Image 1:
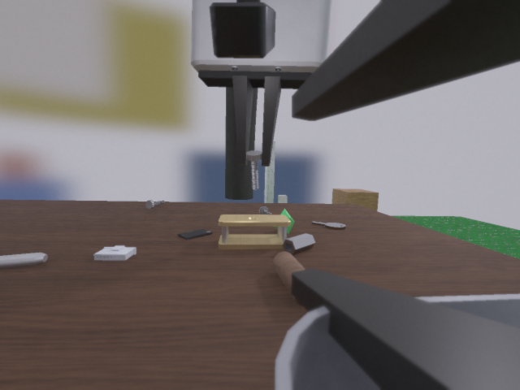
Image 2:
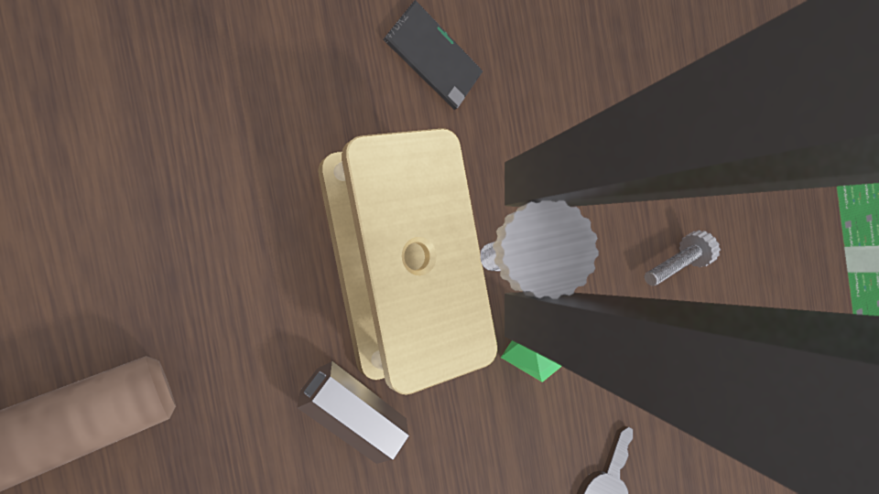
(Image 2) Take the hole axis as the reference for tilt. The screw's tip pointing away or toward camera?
away
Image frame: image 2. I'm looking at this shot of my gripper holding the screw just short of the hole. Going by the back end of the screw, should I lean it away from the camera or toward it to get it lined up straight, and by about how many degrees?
Away from the camera, 21°
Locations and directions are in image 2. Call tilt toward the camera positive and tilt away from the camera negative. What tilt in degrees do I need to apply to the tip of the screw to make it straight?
+21°
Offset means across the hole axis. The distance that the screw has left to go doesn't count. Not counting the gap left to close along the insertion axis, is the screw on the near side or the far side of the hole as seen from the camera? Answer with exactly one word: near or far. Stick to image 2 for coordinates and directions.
far
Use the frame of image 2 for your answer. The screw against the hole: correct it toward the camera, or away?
toward the camera
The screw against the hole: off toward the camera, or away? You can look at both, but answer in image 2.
away
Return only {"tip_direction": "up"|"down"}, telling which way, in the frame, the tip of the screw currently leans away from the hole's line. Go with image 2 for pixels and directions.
{"tip_direction": "down"}
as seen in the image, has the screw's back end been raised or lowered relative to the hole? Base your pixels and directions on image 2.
it's been raised.
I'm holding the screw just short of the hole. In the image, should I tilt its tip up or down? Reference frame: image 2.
Up
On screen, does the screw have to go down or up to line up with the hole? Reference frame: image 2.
Up
